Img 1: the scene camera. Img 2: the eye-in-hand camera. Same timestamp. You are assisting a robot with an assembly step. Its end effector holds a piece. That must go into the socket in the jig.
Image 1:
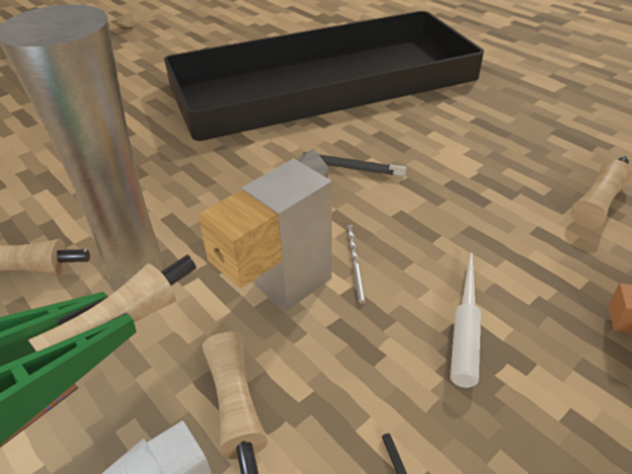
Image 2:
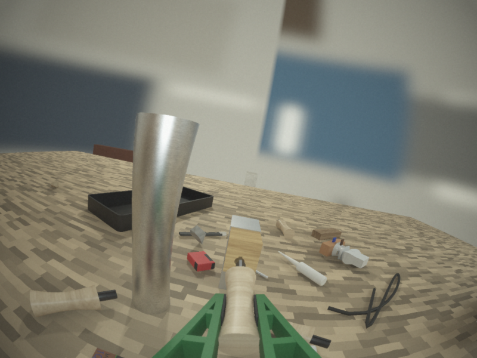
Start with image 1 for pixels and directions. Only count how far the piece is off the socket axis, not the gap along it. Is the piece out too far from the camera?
No
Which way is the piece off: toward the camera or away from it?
Toward the camera, 4 mm.
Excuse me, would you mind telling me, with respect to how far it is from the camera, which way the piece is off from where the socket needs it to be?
Too near the camera
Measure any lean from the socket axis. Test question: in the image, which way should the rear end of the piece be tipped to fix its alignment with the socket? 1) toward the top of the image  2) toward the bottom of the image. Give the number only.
1
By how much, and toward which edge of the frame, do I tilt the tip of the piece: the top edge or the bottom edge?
2° toward the bottom edge
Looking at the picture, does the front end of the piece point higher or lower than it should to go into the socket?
higher
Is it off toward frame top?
Yes
